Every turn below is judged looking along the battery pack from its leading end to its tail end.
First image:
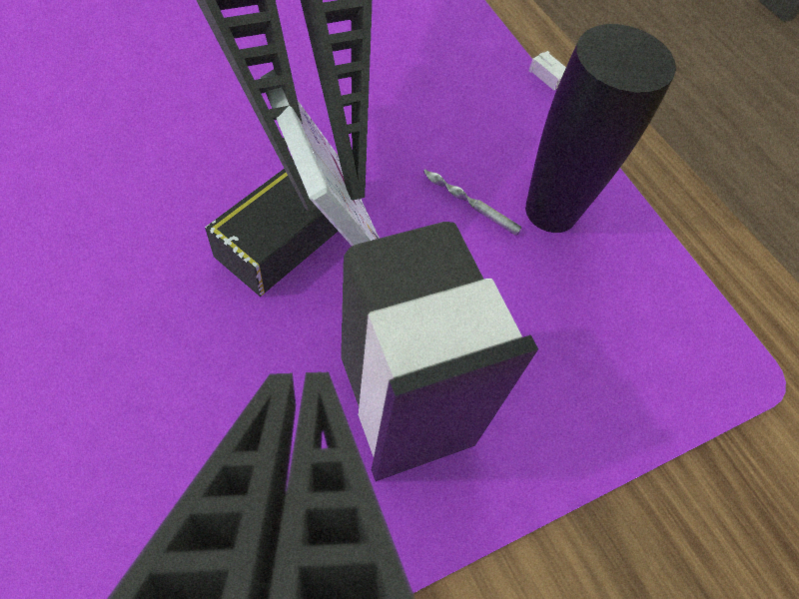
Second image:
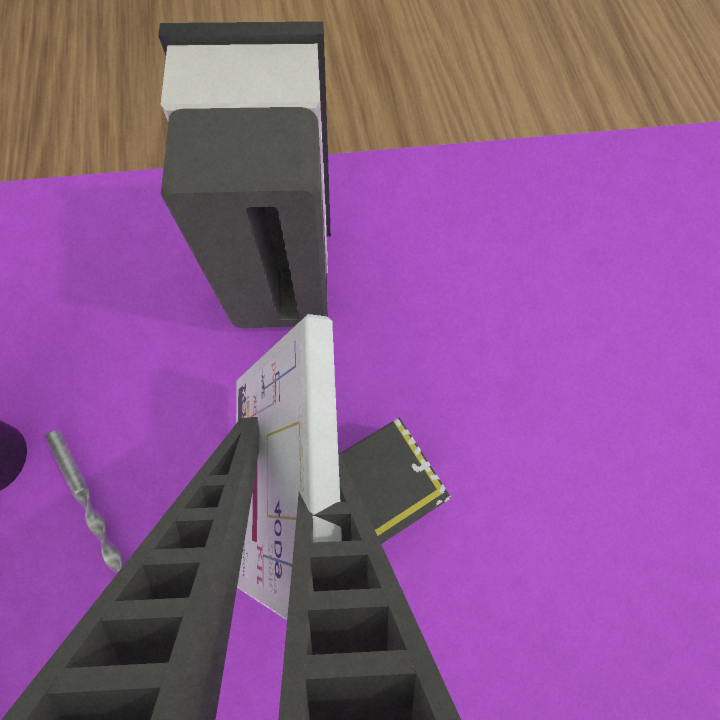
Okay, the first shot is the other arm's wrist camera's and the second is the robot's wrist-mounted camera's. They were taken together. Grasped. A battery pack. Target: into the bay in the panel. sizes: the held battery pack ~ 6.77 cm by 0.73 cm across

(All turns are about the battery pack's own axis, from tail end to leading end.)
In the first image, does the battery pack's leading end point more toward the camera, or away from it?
Toward
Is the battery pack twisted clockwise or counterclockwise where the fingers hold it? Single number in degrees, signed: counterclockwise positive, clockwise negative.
25.4
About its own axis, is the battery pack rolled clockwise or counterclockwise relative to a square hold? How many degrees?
Counterclockwise, 25.4 degrees
